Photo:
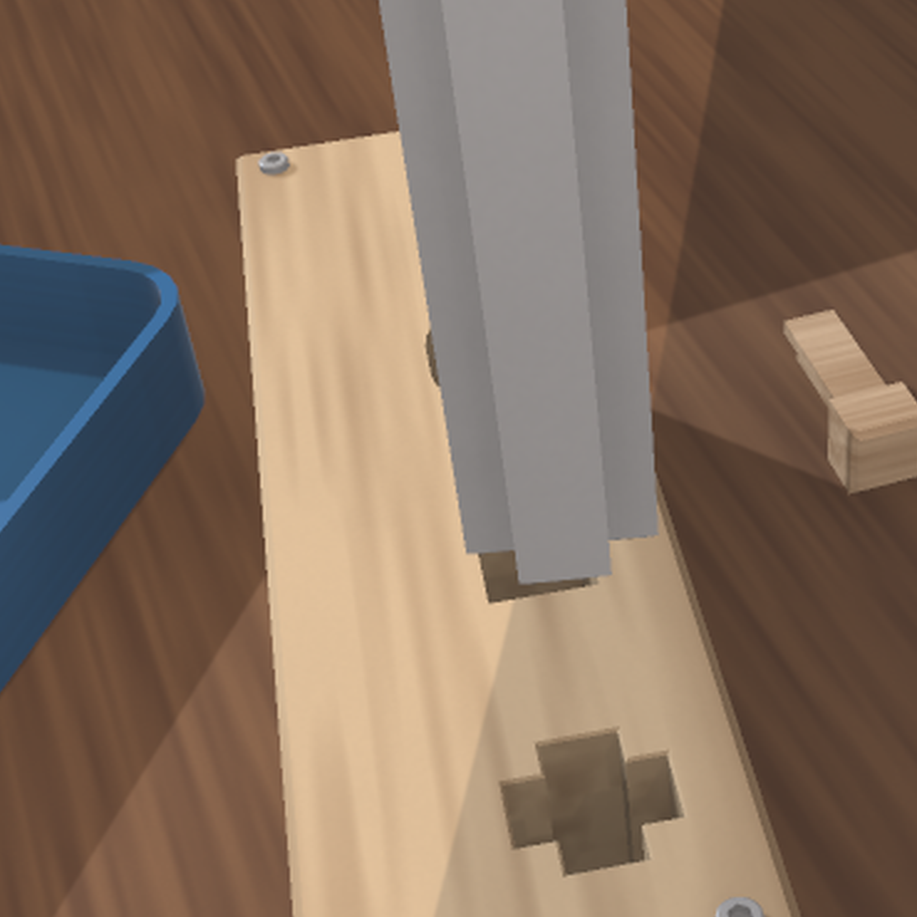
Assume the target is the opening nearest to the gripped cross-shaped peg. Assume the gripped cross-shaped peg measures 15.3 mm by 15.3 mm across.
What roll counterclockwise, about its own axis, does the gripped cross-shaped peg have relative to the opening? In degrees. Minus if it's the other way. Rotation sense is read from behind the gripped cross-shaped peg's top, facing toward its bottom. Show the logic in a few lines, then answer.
Across its bottom, its midline runs from [477, 530] to [644, 514]
Matched to the opening, that would run from [477, 537] to [642, 508]
So it's rolled about 6° clockwise
=> -6
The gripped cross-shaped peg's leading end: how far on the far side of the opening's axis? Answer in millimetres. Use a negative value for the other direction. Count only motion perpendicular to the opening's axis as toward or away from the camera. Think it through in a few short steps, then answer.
Bottom at [560, 522], opening at [592, 798]
Gap along the axis ≈ 33.9 mm
Pushed straight in, it lands at [590, 792]
Its miss has a component of 6.7 px farther from the camera
Scale that way ≈ 8.29 px/mm
Offset = 6.7 / 8.29 = 0.8 mm
=> 0.8
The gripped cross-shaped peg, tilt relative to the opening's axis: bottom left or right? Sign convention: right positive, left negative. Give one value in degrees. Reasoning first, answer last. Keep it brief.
Bottom at [560, 522]
30 mm back along its center line: [526, 204]
If it were straight, that would be at [526, 204]
The difference has a component of 0.0 px right
At about 14.28 px/mm, that's 0.0 / 14.28 = 0.0 mm
Its top leans asin(0.0 / 30) = 0° that way
=> 0
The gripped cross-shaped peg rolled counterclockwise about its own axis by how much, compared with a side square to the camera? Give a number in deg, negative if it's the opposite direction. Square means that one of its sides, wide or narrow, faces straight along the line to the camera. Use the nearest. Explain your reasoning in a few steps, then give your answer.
Across its bottom, its midline runs from [477, 530] to [644, 514]
Square to the camera, that would run from [477, 531] to [644, 513]
So it's rolled about 1° clockwise
=> -1
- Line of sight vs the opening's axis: 40°
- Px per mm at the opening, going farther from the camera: 8.3
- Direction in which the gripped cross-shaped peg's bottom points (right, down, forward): [0.07, 0.73, 0.67]
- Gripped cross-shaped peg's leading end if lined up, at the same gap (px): [563, 529]
